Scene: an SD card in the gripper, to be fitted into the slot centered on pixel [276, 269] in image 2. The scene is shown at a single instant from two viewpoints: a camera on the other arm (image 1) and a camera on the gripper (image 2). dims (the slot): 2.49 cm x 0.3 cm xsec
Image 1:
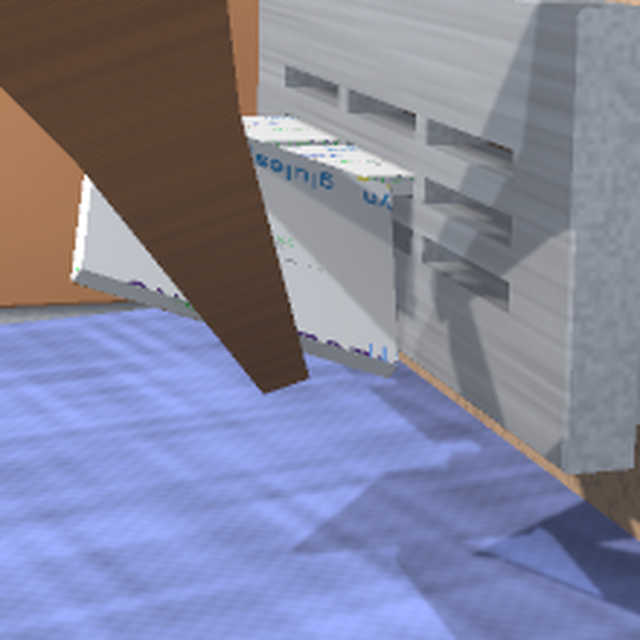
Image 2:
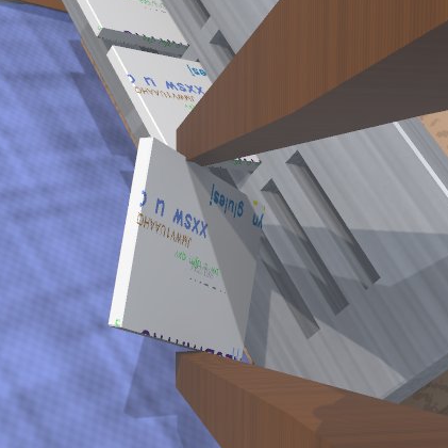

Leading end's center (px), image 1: (390, 278)
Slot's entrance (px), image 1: (463, 272)
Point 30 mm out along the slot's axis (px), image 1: (173, 286)
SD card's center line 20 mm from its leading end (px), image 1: (205, 218)
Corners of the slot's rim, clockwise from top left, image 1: (422, 235), (509, 282), (508, 313), (422, 262)
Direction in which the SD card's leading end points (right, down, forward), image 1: [0.87, 0.32, 0.37]
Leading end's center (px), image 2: (247, 283)
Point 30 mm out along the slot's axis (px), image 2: (131, 268)
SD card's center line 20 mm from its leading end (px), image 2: (180, 253)
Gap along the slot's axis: 8.8 mm
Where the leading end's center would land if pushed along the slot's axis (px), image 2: (286, 283)
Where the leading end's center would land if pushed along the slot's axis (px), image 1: (473, 274)
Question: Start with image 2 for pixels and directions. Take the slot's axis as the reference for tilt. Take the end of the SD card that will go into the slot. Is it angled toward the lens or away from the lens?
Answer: Away from the lens
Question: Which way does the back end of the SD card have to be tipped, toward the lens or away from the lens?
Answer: Away from the lens
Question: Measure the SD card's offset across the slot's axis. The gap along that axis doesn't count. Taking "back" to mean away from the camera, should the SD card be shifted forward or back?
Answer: back
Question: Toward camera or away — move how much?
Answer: 2.1 mm away from the camera.
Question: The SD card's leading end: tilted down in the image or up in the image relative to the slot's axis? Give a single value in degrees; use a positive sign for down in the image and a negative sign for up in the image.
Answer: 12.1
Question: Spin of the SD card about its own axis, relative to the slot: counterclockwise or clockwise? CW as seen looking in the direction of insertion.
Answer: Clockwise
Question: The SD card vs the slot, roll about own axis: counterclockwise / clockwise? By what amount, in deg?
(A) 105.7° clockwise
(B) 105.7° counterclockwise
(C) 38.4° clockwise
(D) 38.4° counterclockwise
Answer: C
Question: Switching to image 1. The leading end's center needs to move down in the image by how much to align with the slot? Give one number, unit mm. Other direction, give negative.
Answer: -0.3
